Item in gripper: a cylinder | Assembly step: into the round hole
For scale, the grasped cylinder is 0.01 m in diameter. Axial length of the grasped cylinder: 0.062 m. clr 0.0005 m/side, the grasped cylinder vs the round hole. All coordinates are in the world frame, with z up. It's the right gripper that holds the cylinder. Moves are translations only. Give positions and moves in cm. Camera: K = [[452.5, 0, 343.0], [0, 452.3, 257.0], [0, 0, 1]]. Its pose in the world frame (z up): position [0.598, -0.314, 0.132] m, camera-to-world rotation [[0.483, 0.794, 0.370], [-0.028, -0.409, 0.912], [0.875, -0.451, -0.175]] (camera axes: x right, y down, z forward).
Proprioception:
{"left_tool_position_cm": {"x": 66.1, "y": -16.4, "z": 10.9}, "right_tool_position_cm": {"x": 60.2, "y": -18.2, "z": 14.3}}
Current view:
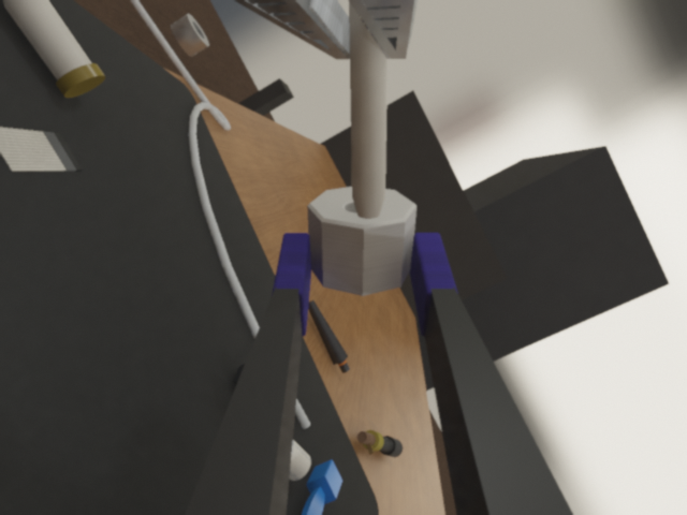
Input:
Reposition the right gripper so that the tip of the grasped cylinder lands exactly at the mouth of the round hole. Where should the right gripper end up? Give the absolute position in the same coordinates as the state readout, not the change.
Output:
{"x": 60.3, "y": -16.6, "z": 14.1}

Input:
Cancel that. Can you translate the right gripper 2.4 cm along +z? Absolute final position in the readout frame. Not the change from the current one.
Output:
{"x": 60.2, "y": -18.2, "z": 16.7}
